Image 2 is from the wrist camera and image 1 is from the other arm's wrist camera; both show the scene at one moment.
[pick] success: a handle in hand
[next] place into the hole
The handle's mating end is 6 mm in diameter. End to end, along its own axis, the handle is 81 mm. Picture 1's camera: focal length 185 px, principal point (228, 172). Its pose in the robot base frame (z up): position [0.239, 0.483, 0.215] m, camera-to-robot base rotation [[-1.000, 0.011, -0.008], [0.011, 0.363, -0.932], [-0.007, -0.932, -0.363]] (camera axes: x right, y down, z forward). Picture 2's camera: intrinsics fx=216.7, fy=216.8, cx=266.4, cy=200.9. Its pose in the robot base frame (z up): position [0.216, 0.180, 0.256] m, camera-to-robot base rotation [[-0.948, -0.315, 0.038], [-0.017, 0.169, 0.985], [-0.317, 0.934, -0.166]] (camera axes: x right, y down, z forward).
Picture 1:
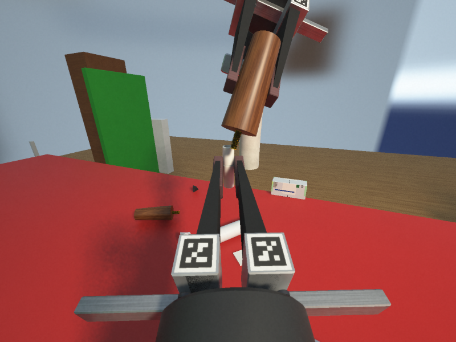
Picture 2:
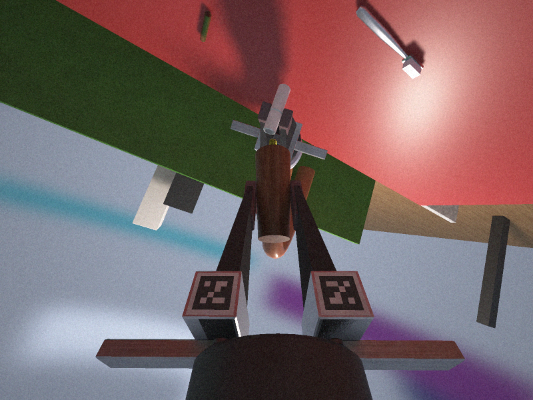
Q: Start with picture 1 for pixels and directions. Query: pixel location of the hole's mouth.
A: (228, 146)
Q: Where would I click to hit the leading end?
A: (233, 149)
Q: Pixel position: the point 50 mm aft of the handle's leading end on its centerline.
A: (253, 83)
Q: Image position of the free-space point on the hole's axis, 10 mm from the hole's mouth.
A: (228, 134)
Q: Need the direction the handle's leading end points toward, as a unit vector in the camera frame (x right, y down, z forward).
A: [-0.29, 0.95, 0.11]
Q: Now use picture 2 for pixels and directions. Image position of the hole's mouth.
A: (269, 131)
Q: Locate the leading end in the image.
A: (272, 141)
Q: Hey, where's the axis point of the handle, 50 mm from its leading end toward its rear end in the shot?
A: (273, 197)
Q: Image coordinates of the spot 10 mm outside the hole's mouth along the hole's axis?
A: (264, 143)
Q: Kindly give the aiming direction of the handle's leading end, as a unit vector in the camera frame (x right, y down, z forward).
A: [0.00, -0.92, 0.40]
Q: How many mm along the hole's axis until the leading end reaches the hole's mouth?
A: 1.3 mm
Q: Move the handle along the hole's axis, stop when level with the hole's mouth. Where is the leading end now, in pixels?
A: (273, 139)
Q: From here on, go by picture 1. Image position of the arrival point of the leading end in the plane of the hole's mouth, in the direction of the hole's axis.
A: (233, 150)
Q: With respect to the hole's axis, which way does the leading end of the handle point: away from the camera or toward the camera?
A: toward
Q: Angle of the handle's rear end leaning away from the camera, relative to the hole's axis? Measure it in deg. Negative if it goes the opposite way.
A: 18.3
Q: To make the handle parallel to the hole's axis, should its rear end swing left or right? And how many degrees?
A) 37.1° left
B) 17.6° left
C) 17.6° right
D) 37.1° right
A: B
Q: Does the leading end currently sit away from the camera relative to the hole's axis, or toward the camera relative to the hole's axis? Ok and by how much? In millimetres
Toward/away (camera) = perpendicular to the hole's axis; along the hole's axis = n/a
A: toward, 12.4 mm
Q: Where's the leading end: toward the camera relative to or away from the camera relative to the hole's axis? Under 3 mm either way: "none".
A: toward
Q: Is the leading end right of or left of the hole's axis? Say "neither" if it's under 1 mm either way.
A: right
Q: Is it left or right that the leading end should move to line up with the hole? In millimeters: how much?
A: left, 3.9 mm
